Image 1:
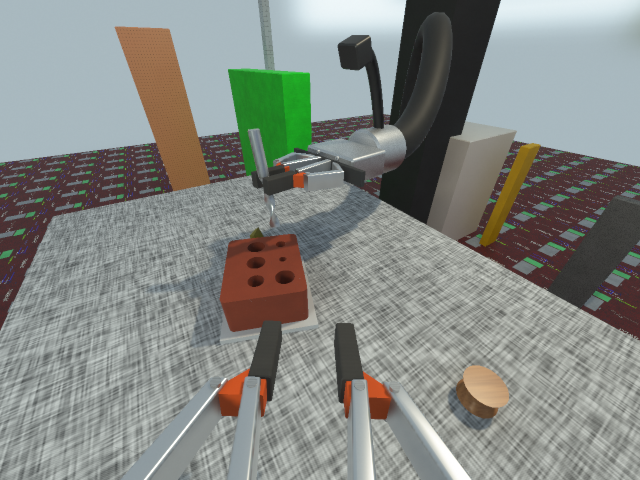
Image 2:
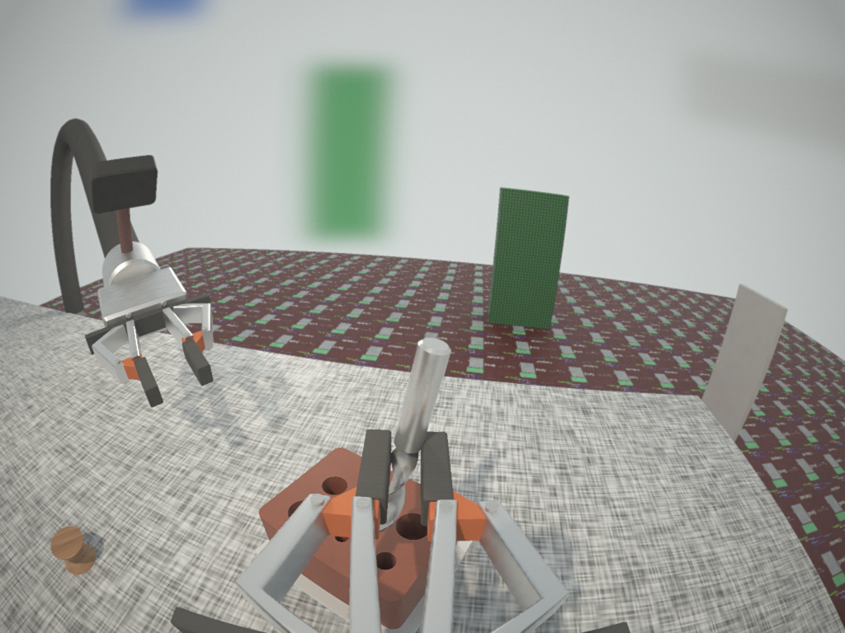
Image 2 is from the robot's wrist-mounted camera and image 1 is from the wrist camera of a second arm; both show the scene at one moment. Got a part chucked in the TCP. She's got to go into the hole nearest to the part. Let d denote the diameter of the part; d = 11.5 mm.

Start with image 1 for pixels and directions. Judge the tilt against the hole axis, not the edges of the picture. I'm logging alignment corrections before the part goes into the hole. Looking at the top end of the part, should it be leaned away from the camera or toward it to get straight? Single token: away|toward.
toward
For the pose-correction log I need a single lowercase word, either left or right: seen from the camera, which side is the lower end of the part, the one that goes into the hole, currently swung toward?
right
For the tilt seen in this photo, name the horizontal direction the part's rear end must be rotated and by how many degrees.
Right, 5°
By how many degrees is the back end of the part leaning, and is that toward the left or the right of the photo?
5°, toward the left.
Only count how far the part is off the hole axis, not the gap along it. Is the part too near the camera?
Yes
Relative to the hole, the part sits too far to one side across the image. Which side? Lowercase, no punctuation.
left
